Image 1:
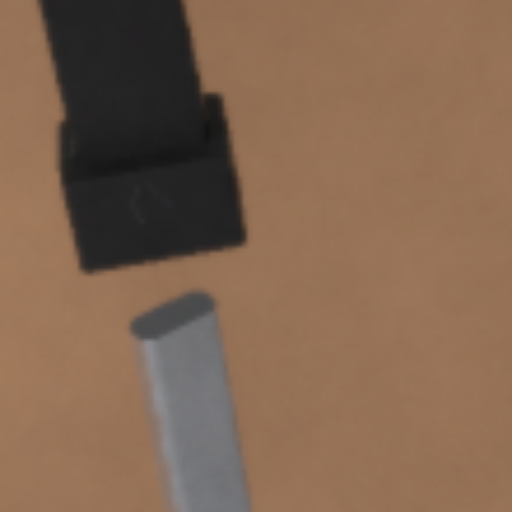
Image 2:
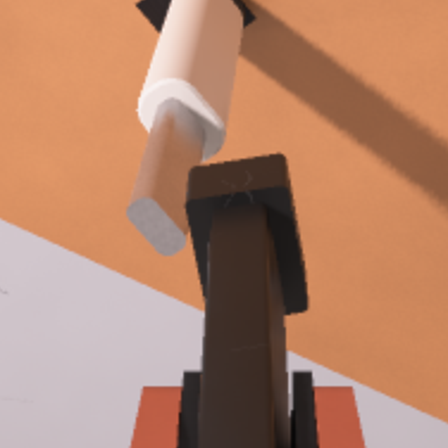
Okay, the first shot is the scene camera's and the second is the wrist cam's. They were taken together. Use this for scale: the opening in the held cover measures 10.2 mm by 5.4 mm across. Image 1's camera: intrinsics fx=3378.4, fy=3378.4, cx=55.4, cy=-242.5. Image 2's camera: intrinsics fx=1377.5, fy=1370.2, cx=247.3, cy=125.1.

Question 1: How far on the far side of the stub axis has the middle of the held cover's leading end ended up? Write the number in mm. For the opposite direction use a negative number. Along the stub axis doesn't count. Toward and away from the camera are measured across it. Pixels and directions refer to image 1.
12.7

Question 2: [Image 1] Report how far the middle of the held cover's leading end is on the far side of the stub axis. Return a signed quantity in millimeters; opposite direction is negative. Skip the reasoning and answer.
12.7

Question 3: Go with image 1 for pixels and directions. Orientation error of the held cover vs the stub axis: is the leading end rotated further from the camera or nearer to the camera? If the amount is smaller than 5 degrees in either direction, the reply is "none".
none

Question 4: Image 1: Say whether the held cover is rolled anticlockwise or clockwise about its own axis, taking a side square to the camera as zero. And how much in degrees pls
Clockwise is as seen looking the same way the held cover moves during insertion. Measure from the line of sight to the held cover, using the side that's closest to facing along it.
Clockwise, 4.0 degrees

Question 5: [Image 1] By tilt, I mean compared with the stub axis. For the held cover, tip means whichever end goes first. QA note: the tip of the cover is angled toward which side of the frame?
Right

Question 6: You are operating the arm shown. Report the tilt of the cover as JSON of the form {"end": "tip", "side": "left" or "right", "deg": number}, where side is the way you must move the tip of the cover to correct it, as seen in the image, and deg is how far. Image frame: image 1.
{"end": "tip", "side": "left", "deg": 1.7}

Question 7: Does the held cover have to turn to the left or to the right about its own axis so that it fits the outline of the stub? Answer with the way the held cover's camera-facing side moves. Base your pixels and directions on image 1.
Right
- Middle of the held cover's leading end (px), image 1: [161, 228]
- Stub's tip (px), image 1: [172, 315]
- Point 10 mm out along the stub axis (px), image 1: [158, 237]
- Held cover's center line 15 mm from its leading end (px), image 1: [135, 109]
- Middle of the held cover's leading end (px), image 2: [247, 220]
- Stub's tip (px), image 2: [156, 226]
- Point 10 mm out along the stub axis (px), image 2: [148, 261]
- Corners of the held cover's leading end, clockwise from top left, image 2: [187, 166], [285, 151], [306, 272], [211, 286]
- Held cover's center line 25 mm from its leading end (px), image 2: [247, 306]
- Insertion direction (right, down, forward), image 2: [0.05, -0.38, 0.92]
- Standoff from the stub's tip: 2.0 mm
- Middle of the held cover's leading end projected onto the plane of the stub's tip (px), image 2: [248, 213]
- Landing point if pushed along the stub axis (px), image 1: [164, 243]

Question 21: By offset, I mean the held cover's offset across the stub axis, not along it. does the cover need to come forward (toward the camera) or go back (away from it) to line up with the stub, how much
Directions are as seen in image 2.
back, 4.3 mm

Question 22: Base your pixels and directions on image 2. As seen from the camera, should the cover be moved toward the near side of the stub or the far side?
far

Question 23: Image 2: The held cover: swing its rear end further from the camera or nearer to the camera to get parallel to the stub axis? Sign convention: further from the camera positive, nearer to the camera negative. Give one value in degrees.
2.7

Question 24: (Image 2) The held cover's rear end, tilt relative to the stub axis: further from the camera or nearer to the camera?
Nearer
